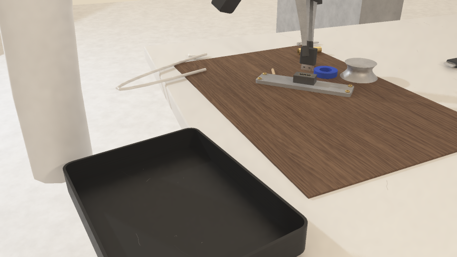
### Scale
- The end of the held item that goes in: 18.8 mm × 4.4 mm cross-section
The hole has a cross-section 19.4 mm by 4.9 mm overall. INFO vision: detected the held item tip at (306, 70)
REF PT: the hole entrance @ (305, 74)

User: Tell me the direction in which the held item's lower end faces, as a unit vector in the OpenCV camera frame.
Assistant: [-0.02, 0.90, 0.44]
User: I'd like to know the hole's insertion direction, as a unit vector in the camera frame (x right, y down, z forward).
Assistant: [0.01, 0.88, 0.47]
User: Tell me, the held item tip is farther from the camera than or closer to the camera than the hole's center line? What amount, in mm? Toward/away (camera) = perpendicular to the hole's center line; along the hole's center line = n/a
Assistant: Hard to tell from this view: probably between 9 mm closer and 10 mm farther. I'd look again from closer, or from another side.
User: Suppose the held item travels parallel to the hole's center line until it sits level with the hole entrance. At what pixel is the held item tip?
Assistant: (306, 75)
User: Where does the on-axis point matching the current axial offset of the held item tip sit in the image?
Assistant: (305, 69)
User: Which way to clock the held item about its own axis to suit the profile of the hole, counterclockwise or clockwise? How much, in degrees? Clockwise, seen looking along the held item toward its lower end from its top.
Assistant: Can't tell exactly from this view: probably between 9 degrees clockwise and 28 degrees counterclockwise. I'd look again from closer, or from another side.
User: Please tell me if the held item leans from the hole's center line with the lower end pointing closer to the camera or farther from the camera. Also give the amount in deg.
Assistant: 2 degrees closer
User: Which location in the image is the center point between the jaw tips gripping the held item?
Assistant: (308, 56)
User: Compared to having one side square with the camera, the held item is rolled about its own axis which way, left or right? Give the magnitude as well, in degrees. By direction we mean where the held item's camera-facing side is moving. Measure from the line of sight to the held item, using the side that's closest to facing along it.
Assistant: Can't tell exactly from this view: somewhere between 34 degrees left and 3 degrees right. A closer look or another angle would help.
